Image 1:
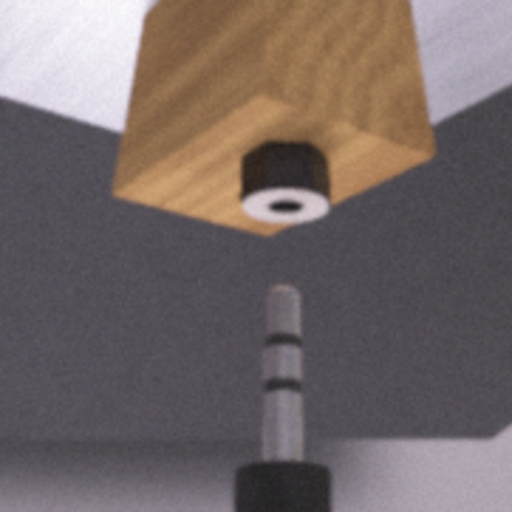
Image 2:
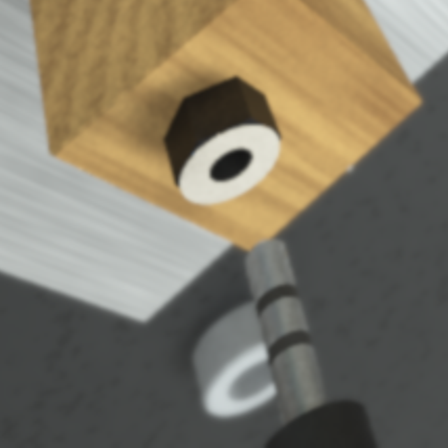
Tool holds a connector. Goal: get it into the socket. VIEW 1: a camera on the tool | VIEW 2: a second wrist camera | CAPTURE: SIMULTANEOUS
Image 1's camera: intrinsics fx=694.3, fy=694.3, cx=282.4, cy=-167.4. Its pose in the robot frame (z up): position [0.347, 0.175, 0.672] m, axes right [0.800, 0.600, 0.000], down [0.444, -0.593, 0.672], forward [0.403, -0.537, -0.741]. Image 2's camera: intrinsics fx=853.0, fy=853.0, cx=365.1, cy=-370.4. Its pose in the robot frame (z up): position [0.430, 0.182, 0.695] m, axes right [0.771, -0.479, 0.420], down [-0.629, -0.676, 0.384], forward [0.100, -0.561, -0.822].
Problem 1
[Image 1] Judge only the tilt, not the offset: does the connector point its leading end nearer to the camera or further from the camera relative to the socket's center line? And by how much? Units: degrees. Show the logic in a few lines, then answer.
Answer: If it were straight, the connector would be seen about 76° from end-on
It's seen about 71° from end-on
Its tail end leans 76 - 71 = 5° nearer to the camera, so its leading end points further from the camera
Answer: 5 deg further

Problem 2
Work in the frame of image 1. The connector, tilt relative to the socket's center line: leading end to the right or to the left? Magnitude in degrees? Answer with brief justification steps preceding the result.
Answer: Leading end at [282, 290]
10 mm back along its center line: [282, 413]
If it were straight, that would be at [282, 415]
The difference has a component of 0.0 px to the left
At about 10.82 px/mm, that's 0.0 / 10.82 = 0.0 mm
Its tail end leans asin(0.0 / 10) = 0° that way
Answer: 0 deg

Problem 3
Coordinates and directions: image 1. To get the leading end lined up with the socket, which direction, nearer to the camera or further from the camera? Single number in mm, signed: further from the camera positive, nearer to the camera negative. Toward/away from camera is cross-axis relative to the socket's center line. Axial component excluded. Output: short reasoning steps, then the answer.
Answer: Image 1: leading end at [282, 290], socket at [285, 206]
Image 2: leading end at [263, 248], socket at [231, 164]
Let g be the gap along the axis, d the offset away from image 1's camera, and s the offset to the right in image 1
s ≈ -0.3 mm
In image 1 it looks 7.7 mm out along the axis: 0.94 g + 0.33 d = 7.7
In image 2 it looks 0.4 mm across the axis (right is positive): 0.88 d + 0.48 s = 0.4
Solving: g = 8.0 mm, d = 0.6 mm
Answer: -0.6

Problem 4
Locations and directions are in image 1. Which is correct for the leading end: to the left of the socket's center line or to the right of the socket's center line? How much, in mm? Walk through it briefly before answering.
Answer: Leading end at [282, 290], socket at [285, 206]
Gap along the axis ≈ 7.9 mm
Pushed straight in, it lands at [282, 208]
Its miss has a component of 2.8 px to the left
Scale that way ≈ 8.97 px/mm
Offset = 2.8 / 8.97 = 0.3 mm
Answer: 0.3 mm left
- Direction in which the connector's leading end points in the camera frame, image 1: [0.00, -0.61, 0.79]
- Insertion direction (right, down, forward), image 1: [0.00, -0.67, 0.74]
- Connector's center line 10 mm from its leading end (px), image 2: [296, 379]
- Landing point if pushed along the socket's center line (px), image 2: [236, 166]
